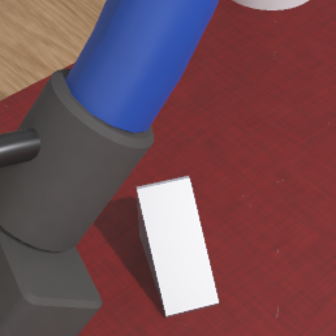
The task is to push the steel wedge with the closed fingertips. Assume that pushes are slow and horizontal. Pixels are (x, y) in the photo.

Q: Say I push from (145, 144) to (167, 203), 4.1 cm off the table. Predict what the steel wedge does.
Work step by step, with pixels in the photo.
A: In the photo, it goes mostly down.
The center of mass is at (173, 241). Projected to the push's height, it's at (173, 217).
The push's line passes through the center of mass.
Pushing down, through the center of mass, slides it with almost no turn.
Answer: It slides along with almost no turn.
